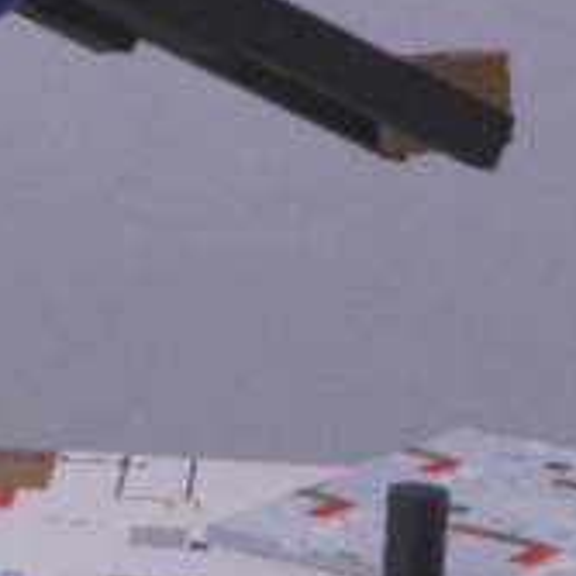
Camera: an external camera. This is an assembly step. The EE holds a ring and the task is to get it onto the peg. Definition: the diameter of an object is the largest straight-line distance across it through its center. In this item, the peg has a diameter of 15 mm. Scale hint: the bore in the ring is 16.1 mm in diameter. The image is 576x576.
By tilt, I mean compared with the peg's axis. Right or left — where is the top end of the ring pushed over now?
It is pushed over to the left.
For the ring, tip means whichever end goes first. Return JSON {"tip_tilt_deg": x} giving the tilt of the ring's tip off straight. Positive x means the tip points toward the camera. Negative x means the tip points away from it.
{"tip_tilt_deg": 3}
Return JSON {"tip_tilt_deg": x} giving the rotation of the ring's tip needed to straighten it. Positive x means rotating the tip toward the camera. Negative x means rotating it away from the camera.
{"tip_tilt_deg": -3}
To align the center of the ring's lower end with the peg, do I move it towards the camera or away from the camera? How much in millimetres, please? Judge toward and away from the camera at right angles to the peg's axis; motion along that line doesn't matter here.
Unclear from this view: probably between 2.0 mm towards and 11.0 mm away. A closer look or another angle would help.
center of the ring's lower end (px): (446, 147)
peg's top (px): (418, 490)
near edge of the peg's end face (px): (418, 498)
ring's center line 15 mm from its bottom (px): (442, 83)
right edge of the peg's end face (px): (450, 492)
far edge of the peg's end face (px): (419, 481)
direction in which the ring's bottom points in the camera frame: [0.08, 0.99, 0.12]
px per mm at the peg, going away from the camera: 1.1
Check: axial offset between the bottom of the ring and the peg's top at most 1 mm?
no
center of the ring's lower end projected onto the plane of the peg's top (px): (423, 494)
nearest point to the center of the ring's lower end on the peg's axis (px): (441, 144)
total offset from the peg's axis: 3.5 mm
